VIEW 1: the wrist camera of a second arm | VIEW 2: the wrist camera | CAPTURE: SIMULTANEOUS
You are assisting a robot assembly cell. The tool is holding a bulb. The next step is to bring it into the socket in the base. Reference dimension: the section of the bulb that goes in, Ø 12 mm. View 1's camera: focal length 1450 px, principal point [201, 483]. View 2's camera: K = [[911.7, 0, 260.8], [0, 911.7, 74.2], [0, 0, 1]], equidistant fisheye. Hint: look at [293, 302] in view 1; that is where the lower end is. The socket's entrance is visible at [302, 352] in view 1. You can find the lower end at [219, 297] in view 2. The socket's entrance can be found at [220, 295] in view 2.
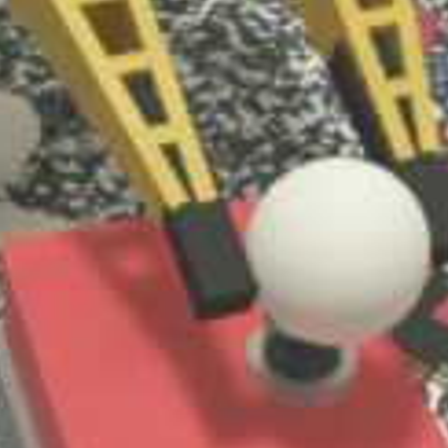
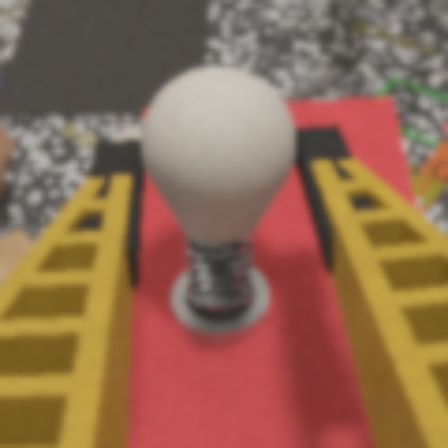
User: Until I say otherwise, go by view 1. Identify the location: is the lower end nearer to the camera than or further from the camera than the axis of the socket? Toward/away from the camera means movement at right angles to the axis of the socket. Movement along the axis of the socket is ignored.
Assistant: further

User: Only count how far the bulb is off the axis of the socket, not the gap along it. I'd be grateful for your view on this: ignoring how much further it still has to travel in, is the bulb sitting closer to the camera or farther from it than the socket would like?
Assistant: farther

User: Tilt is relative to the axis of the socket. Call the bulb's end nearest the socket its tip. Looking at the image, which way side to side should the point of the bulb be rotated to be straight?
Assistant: Right

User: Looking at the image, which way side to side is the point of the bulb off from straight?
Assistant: Left

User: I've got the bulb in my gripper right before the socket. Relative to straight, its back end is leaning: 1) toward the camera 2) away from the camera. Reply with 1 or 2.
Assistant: 1

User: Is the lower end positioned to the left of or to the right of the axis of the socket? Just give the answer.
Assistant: left
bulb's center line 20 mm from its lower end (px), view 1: [324, 267]
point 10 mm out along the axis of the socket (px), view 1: [309, 307]
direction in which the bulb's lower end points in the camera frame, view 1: [-0.16, 0.14, 0.98]
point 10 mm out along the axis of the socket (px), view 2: [216, 259]
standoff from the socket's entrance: 6.1 mm
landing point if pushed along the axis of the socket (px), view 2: [221, 317]
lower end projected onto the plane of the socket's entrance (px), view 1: [289, 330]

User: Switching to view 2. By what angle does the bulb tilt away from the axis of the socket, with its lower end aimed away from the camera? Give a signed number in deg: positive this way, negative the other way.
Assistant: -32

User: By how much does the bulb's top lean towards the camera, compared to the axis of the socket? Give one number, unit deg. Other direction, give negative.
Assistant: -32
